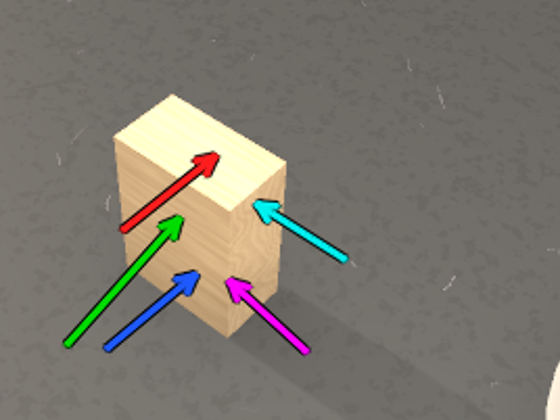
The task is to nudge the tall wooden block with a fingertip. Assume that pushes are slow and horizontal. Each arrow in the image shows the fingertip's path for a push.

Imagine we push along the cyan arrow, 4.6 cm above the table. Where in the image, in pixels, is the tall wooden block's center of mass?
(200, 218)

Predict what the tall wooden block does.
It slides, and turns counterclockwise by about 10° (seen from above).
